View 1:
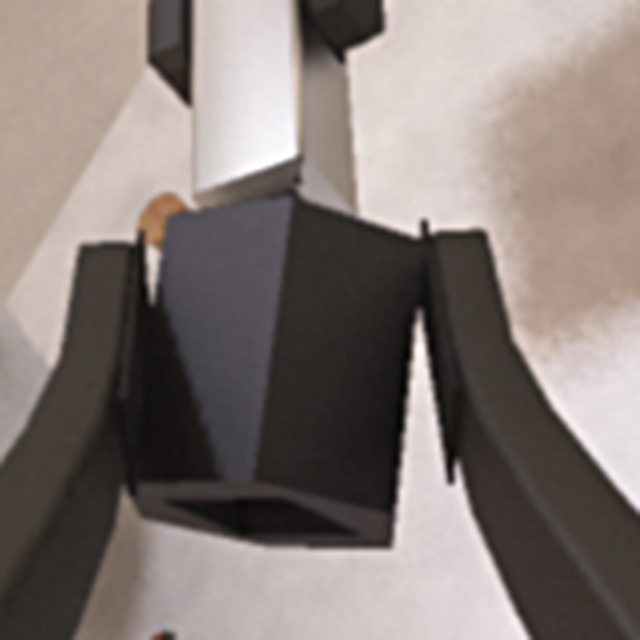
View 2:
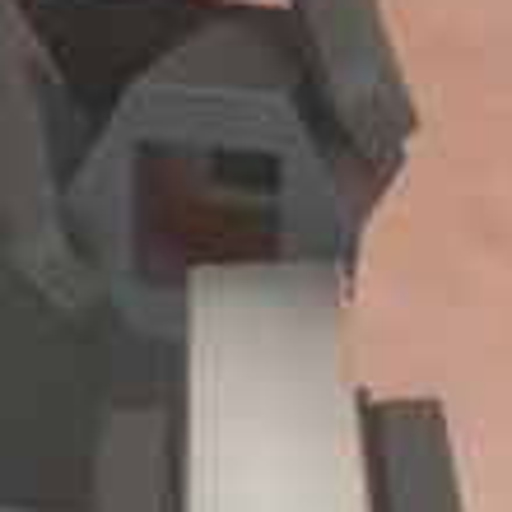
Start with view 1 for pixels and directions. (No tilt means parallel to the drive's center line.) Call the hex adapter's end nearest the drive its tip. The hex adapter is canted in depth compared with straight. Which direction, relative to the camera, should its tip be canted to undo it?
Away from the camera

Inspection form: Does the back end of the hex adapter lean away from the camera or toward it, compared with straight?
The back end leans 15° away from the camera.

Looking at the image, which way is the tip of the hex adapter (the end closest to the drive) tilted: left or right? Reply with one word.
right

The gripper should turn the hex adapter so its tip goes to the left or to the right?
So the tip goes to the left.

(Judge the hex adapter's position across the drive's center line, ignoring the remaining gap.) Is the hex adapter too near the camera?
Yes

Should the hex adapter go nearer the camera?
No

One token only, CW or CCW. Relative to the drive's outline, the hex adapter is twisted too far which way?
CCW

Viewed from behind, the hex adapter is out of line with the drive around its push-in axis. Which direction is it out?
Counterclockwise

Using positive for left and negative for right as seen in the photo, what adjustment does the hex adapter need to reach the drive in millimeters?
+1.9 mm

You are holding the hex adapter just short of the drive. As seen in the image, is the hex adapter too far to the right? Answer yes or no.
Yes
